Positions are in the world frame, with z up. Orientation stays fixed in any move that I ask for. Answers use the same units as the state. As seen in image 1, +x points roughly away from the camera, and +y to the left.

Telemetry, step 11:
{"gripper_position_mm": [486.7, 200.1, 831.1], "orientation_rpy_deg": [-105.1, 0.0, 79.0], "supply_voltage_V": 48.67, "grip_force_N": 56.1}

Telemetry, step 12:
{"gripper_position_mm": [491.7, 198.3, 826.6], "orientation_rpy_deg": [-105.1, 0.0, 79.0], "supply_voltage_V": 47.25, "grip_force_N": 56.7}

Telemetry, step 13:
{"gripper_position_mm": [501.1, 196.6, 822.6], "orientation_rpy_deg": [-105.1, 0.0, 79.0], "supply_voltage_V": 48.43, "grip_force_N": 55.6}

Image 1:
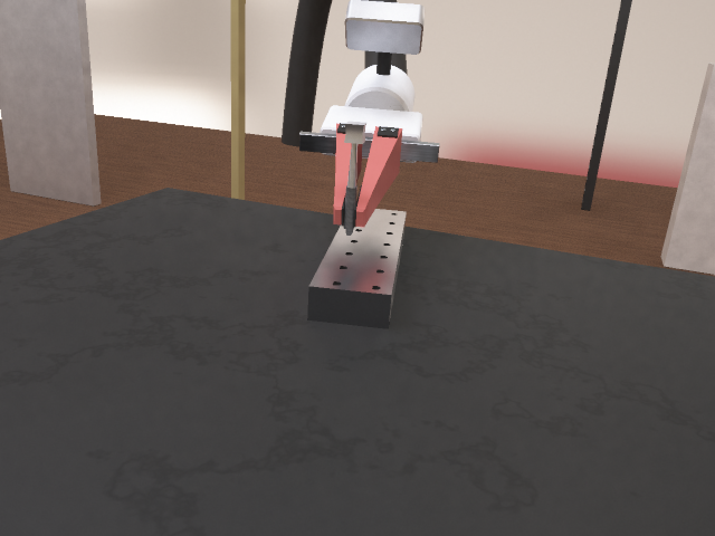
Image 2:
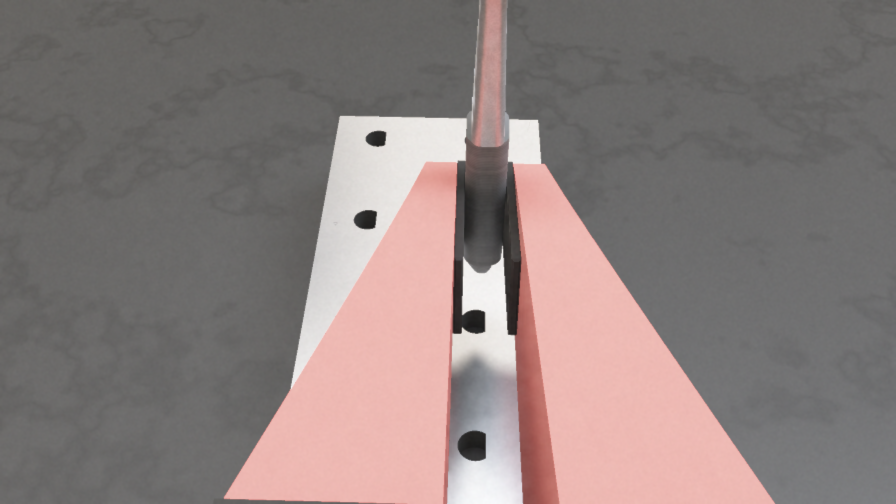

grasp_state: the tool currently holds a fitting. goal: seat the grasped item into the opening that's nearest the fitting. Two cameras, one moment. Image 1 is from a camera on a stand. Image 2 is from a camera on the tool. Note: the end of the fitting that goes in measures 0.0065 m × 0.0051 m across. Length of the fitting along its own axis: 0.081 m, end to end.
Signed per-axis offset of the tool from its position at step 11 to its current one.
[14.4, -3.5, -8.5]
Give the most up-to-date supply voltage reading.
48.43 V
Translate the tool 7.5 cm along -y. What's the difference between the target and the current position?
[0.0, -75.0, 0.0]
